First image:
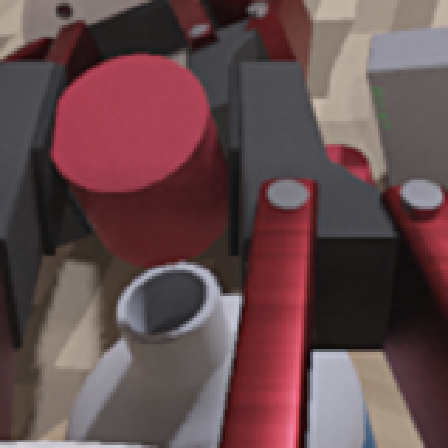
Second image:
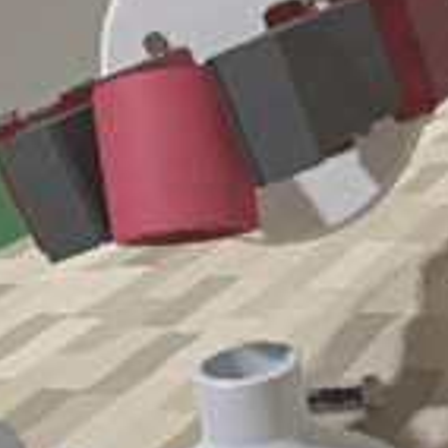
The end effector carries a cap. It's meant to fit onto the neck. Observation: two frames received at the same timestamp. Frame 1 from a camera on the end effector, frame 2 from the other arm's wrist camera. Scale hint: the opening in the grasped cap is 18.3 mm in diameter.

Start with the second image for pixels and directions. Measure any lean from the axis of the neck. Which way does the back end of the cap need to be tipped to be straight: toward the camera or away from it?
The back end needs to be tipped toward the camera.

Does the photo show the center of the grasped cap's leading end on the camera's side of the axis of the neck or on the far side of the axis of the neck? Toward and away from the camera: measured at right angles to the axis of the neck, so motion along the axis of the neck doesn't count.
Far side
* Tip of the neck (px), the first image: [166, 300]
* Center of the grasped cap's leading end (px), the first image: [164, 201]
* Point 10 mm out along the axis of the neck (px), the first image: [148, 254]
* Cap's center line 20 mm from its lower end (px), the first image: [130, 127]
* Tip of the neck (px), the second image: [245, 361]
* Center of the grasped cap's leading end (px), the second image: [188, 237]
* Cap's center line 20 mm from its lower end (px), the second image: [169, 100]
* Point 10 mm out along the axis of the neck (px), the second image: [234, 300]
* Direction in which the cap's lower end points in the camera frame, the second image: [0.13, 0.99, 0.09]
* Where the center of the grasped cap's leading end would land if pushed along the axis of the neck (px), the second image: [212, 362]
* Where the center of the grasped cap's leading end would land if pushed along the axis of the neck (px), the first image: [198, 298]
